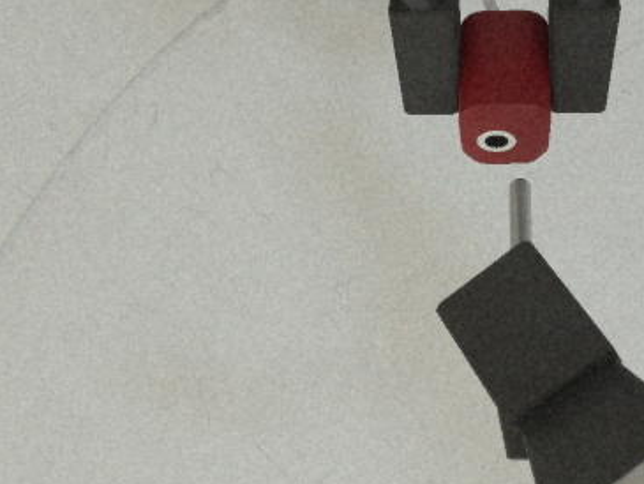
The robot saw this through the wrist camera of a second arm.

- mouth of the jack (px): (496, 141)
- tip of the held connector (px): (519, 182)
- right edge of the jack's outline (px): (508, 141)
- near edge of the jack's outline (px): (496, 134)
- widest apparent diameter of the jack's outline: 24 px
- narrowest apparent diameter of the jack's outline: 13 px
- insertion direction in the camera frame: [0.00, -0.92, 0.39]

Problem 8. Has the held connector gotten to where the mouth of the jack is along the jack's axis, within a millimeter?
no
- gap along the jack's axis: 6.3 mm
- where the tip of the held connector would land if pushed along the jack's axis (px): (519, 152)
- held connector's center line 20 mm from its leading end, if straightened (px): (521, 284)

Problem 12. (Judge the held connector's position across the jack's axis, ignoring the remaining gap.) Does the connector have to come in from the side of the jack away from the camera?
Yes

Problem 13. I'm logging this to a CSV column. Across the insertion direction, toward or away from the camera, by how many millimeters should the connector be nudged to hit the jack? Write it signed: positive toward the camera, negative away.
3.9
